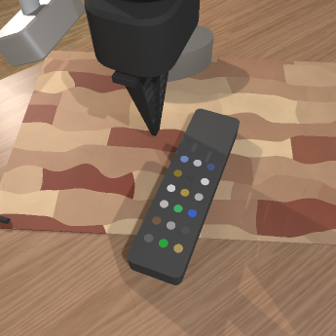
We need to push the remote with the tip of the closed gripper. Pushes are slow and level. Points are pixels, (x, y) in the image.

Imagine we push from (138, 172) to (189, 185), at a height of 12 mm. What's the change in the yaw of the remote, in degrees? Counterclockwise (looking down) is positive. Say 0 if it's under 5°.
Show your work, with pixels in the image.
In the image, it goes mostly right.
The center of mass is at (189, 186).
The push's line passes through the center of mass.
Pushing right, through the center of mass, slides it with almost no turn.
Answer: 0
